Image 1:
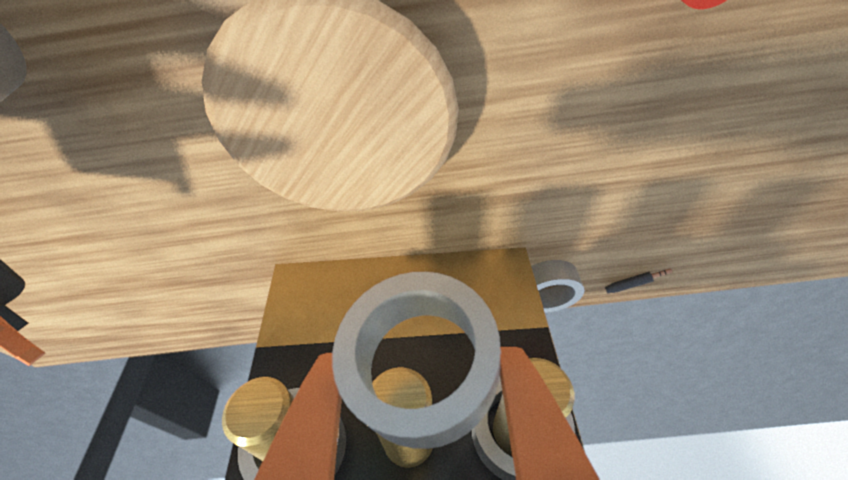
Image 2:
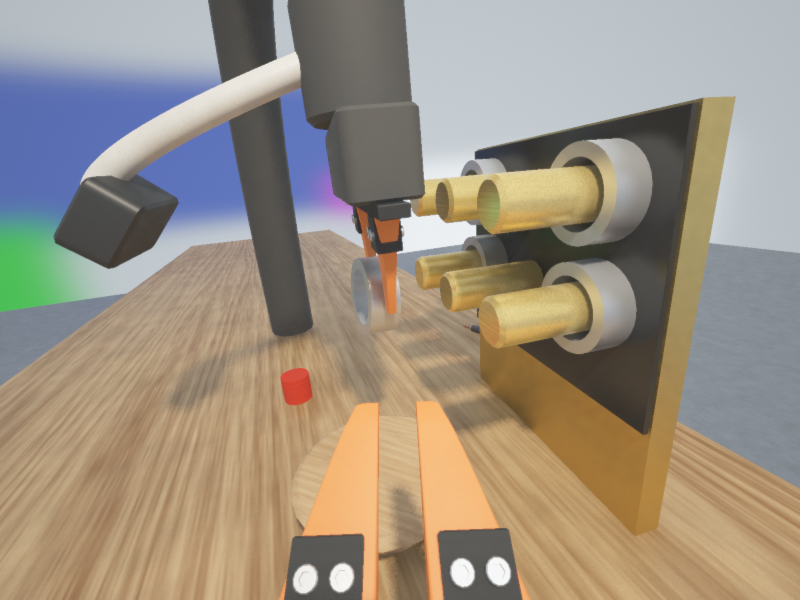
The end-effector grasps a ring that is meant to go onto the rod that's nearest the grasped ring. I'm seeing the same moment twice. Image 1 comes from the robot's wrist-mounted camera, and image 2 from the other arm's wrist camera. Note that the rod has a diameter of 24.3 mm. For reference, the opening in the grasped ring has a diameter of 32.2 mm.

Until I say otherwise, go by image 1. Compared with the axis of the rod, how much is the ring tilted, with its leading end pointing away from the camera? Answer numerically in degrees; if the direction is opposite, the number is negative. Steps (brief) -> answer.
Leading end at (423, 365)
10 mm back along its center line: (418, 353)
If it were straight, that would be at (422, 350)
The difference has a component of 1.7 px closer to the camera
At about 3.4 px/mm, that's 1.7 / 3.4 = 0.5 mm
Its rear end leans asin(0.5 / 10) = 3° that way, so its leading end points farther from the camera
Final answer: 3
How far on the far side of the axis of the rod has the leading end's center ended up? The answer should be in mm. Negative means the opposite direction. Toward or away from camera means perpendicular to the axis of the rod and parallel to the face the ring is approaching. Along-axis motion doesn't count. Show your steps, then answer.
Image 1: leading end at (423, 365), rod at (398, 397)
Image 2: leading end at (387, 293), rod at (445, 292)
Let g be the gap along the axis, d the offset away from image 1's camera, and s the offset to the right in image 1
s ≈ 10.0 mm
In image 1 it looks 6.5 mm out along the axis: 0.33 g + 0.94 d - 0.09 s = 6.5
In image 2 it looks 33.9 mm out along the axis: 0.94 g + 0.06 d + 0.34 s = 33.9
Solving: g = 32.7 mm, d = -3.6 mm
Final answer: -3.6
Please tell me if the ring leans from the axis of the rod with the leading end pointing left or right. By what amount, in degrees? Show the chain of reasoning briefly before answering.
Leading end at (423, 365)
10 mm back along its center line: (418, 353)
If it were straight, that would be at (422, 350)
The difference has a component of 4.3 px left
At about 3.6 px/mm, that's 4.3 / 3.6 = 1.2 mm
Its rear end leans asin(1.2 / 10) = 7° that way, so its leading end points right
Final answer: 7° right
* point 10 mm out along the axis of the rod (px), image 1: (395, 387)
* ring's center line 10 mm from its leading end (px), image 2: (371, 295)
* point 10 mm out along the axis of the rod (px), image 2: (429, 295)
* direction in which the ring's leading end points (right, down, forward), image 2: [0.93, -0.12, 0.34]
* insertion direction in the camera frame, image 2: [0.96, -0.15, 0.22]
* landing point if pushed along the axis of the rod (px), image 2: (439, 285)
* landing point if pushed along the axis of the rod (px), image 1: (427, 401)
